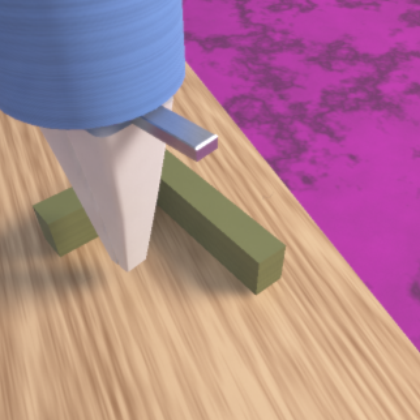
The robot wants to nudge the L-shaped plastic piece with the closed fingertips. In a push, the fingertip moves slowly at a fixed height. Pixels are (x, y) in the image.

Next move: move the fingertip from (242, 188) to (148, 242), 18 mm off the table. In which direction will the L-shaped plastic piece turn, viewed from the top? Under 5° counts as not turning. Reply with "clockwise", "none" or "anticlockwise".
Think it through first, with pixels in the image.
In the image, it goes mostly left.
The center of mass is at (164, 210). Projected to the push's height, it's at (163, 206).
The push's line passes below the center of mass.
Pushing left, below the center of mass, turns it clockwise.
Answer: clockwise
